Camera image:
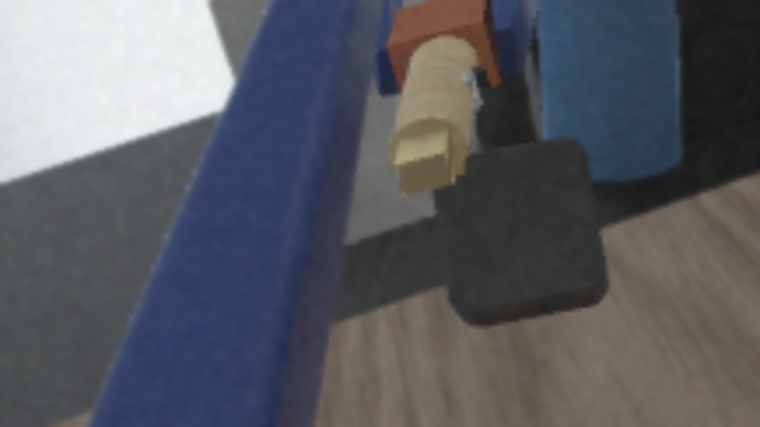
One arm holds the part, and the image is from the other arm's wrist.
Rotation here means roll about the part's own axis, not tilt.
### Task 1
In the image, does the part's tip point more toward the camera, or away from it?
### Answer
toward
